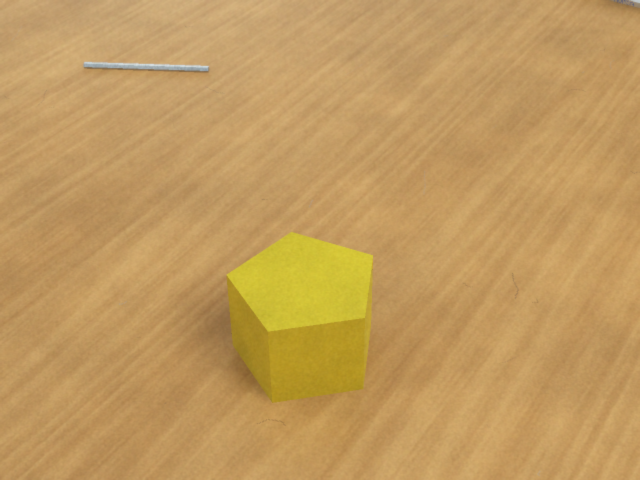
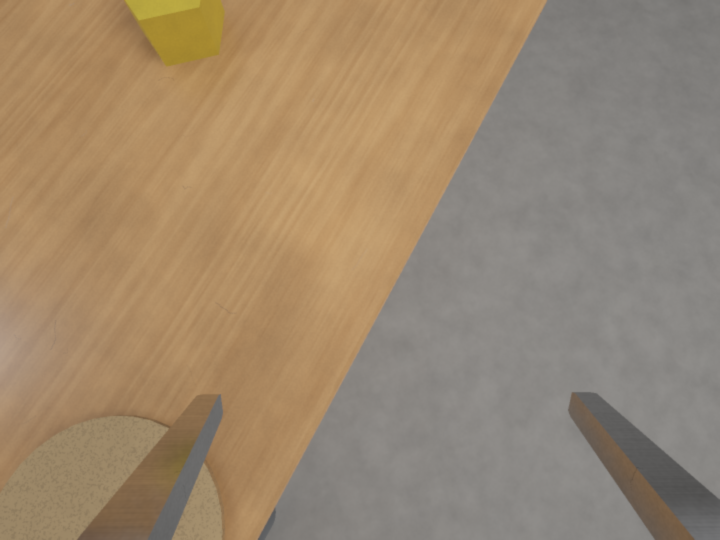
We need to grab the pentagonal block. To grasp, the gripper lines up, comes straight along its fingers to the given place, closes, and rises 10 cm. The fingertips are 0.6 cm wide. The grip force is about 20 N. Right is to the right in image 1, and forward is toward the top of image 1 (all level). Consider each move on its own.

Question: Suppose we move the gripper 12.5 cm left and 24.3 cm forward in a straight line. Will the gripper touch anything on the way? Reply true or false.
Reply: false

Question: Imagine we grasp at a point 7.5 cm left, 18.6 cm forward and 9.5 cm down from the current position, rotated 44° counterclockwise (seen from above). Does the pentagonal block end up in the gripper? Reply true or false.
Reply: false

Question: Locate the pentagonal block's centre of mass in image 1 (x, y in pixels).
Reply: (305, 317)

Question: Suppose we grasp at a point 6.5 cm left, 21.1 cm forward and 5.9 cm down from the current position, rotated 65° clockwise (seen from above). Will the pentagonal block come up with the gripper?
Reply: No.

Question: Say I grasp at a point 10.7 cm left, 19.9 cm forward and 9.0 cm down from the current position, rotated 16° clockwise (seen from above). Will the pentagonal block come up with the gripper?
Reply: No.

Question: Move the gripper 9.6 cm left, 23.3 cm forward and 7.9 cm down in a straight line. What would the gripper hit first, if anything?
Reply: Nothing

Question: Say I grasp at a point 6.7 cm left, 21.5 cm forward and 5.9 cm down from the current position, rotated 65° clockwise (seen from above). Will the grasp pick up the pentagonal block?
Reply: No.

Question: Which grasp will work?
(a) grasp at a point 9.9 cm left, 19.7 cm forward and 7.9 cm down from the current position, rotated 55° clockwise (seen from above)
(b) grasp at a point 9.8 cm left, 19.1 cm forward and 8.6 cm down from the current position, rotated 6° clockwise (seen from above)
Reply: (a)

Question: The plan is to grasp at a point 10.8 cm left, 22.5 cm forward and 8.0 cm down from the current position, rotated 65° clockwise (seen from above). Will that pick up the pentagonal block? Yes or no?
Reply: No

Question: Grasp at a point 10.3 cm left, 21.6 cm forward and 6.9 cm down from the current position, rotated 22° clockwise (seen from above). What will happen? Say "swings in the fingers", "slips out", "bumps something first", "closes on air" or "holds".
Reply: bumps something first

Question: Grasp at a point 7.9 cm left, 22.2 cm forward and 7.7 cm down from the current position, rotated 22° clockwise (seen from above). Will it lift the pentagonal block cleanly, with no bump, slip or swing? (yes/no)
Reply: yes

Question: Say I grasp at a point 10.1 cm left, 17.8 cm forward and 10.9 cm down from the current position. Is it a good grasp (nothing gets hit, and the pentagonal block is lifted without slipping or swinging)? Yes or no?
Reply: No
